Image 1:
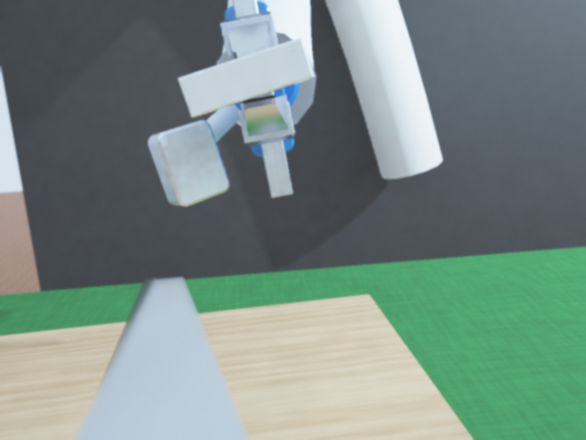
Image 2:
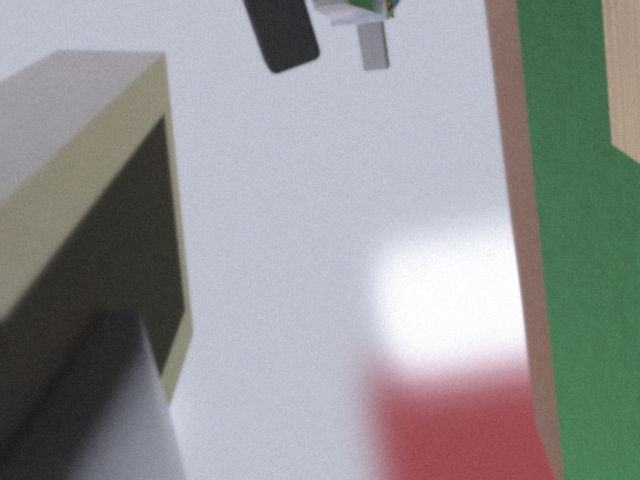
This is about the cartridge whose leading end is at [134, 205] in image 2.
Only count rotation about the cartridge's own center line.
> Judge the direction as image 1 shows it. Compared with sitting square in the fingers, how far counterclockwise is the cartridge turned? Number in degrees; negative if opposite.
7

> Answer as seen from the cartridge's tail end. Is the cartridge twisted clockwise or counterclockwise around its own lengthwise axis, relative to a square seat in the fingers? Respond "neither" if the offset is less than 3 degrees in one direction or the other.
clockwise

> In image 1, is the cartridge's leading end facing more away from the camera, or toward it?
toward

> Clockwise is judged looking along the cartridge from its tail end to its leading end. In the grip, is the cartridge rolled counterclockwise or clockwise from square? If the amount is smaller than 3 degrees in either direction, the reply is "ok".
clockwise

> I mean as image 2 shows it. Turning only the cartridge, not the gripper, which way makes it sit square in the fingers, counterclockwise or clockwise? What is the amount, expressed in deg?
counterclockwise, 7 degrees
